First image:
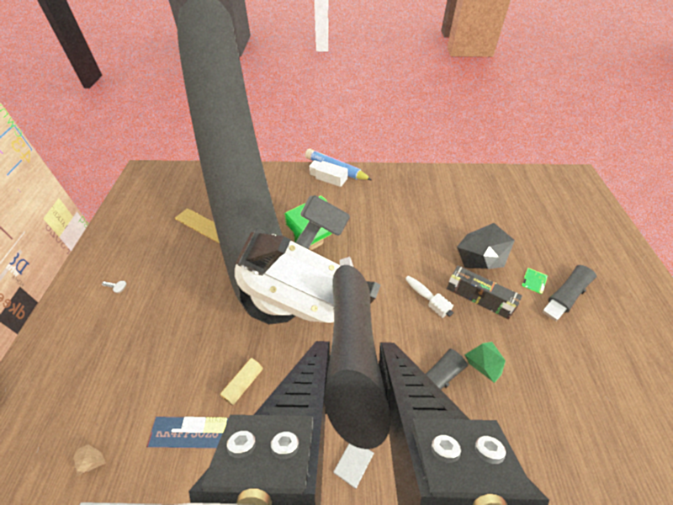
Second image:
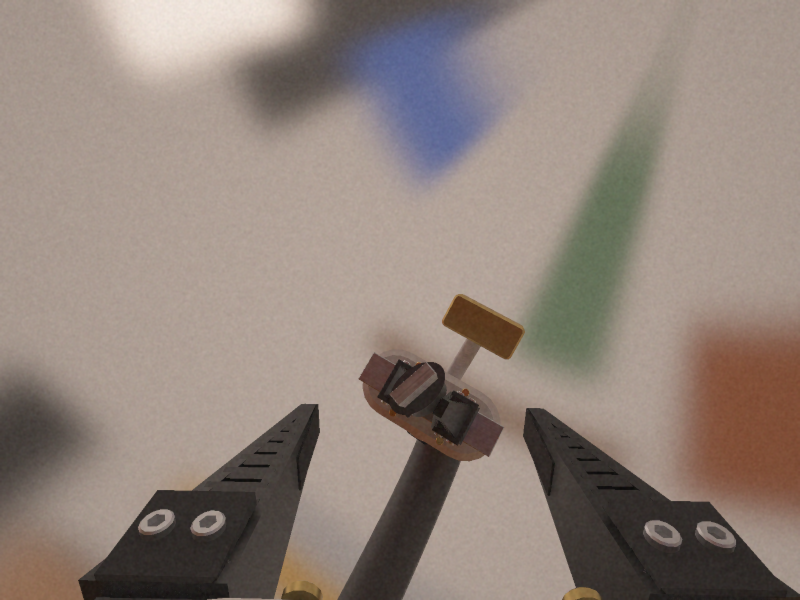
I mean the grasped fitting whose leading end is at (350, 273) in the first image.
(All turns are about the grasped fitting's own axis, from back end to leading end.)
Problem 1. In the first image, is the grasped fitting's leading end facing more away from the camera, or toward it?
away
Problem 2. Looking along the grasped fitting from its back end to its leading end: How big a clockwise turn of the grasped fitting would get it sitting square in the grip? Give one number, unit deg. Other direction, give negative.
20
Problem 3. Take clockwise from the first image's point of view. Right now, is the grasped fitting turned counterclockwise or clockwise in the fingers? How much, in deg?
20° counterclockwise
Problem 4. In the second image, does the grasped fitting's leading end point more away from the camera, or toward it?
toward
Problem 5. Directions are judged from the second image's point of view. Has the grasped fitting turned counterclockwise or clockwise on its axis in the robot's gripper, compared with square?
clockwise
